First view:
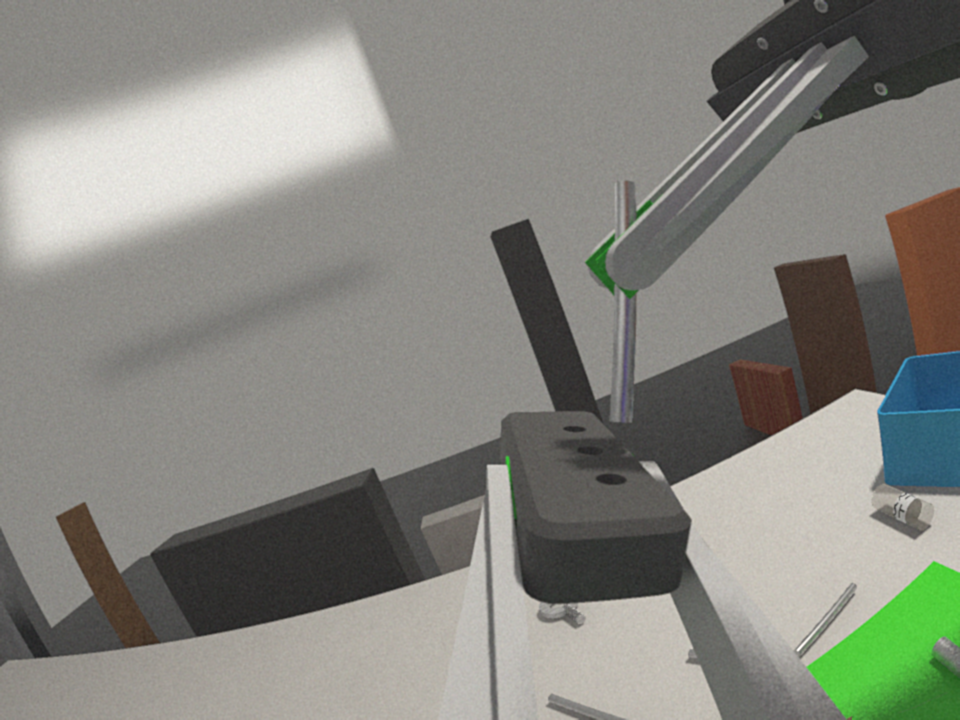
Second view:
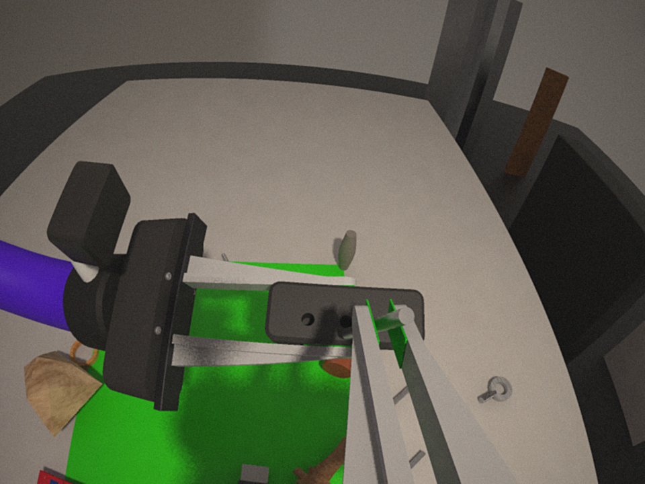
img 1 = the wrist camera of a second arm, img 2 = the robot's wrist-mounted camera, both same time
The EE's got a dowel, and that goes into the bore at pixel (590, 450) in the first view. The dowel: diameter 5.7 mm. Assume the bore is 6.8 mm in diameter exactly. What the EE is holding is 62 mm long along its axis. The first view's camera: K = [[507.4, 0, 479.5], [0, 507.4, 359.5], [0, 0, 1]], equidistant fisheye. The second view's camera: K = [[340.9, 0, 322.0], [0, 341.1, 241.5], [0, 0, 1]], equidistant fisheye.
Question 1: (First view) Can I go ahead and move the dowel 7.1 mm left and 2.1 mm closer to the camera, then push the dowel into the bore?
No. Swing the dowel's tail end 12° closer to the camera, pivoting on its tip. Then make that move, and push it straight in.
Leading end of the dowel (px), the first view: (620, 421)
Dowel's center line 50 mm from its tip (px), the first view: (625, 227)
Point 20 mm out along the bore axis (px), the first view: (594, 371)
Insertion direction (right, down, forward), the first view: [-0.01, 0.99, 0.14]
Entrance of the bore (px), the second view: (346, 321)
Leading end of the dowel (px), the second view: (347, 333)
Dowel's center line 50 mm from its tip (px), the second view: (390, 320)
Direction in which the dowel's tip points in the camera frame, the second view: [-0.23, 0.34, 0.91]
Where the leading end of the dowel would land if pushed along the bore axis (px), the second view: (345, 335)
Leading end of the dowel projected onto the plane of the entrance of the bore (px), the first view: (618, 449)
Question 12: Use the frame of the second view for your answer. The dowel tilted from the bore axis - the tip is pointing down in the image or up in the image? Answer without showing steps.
Up
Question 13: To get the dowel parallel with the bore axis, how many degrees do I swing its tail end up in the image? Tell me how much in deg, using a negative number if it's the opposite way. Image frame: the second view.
4
